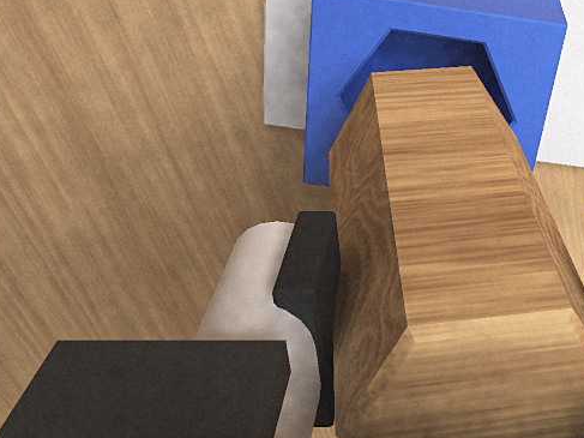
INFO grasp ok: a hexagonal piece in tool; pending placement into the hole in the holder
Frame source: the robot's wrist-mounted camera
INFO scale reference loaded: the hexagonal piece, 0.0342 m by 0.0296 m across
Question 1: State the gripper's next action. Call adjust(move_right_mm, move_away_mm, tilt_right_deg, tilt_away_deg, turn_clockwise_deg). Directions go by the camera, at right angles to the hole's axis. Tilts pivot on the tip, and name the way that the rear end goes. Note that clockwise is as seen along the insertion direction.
adjust(0.1, 0.1, -9, 1, 9)
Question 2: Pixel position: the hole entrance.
(427, 110)
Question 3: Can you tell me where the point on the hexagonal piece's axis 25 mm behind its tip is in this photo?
(442, 220)
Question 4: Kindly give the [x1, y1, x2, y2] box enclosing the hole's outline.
[343, 33, 509, 178]
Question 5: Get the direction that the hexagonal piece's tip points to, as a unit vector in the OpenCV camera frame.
[-0.16, -0.54, 0.83]
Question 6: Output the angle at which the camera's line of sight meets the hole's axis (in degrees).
27°
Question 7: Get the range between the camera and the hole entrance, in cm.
15.0 cm
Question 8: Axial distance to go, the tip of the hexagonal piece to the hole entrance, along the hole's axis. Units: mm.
13.2 mm
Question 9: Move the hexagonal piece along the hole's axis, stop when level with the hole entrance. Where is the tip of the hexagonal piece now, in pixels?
(426, 109)
